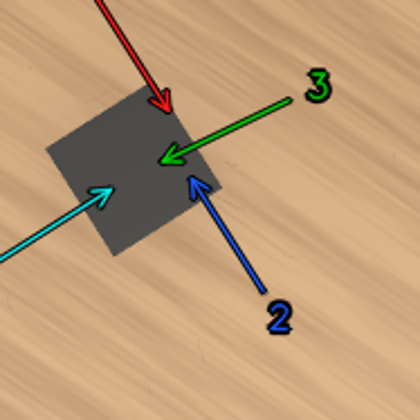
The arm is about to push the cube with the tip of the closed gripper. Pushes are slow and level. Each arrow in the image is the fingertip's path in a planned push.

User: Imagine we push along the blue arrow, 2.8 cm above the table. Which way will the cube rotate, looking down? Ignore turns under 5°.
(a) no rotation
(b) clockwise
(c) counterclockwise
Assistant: c
